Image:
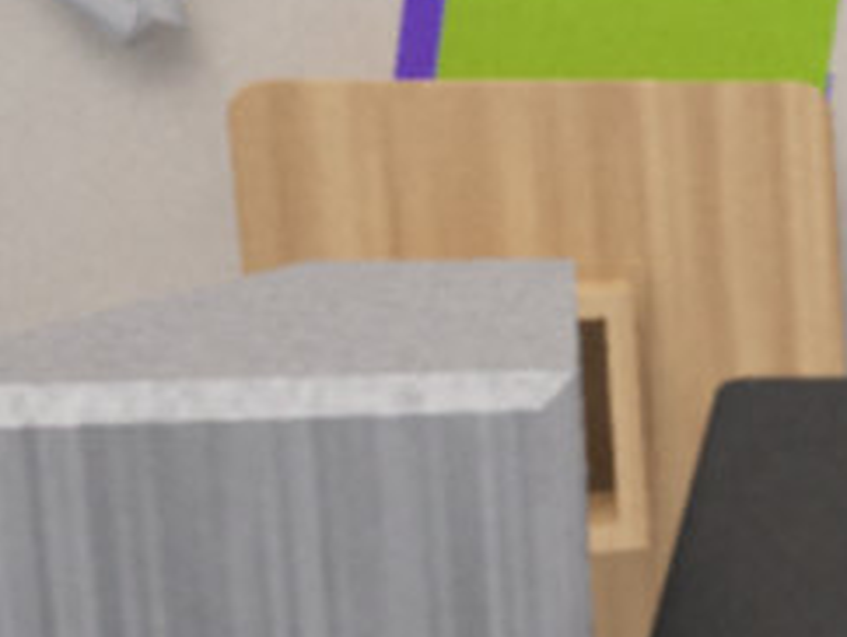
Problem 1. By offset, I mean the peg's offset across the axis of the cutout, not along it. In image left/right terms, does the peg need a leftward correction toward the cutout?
No
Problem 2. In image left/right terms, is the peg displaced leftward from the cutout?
Yes
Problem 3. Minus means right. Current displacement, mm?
1 mm
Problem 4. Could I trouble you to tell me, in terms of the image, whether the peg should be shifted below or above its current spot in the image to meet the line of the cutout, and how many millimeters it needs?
Below, 9 mm
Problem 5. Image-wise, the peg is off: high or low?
High
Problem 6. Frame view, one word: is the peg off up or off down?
up
